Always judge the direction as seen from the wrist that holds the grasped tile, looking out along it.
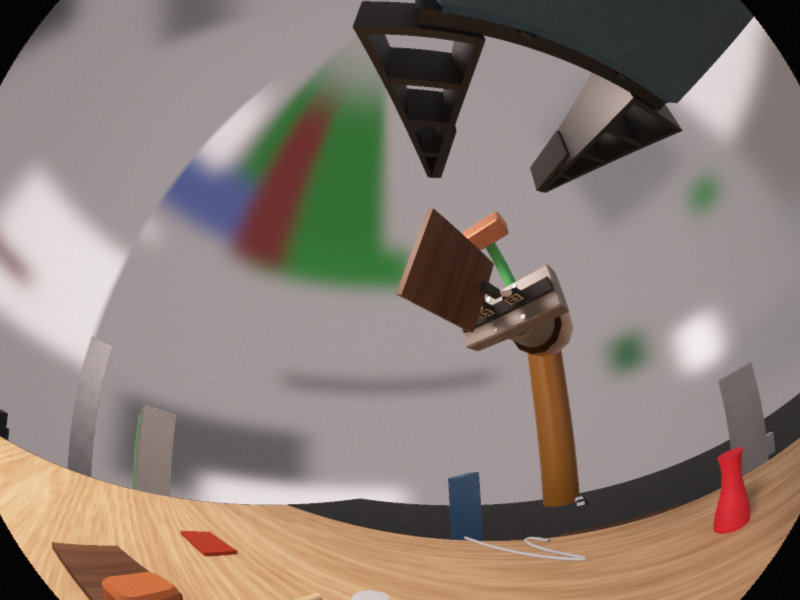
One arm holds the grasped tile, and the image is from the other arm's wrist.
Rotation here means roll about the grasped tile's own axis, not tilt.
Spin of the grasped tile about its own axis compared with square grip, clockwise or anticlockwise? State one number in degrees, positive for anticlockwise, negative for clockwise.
+31
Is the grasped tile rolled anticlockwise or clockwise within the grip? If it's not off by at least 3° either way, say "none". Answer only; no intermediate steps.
anticlockwise
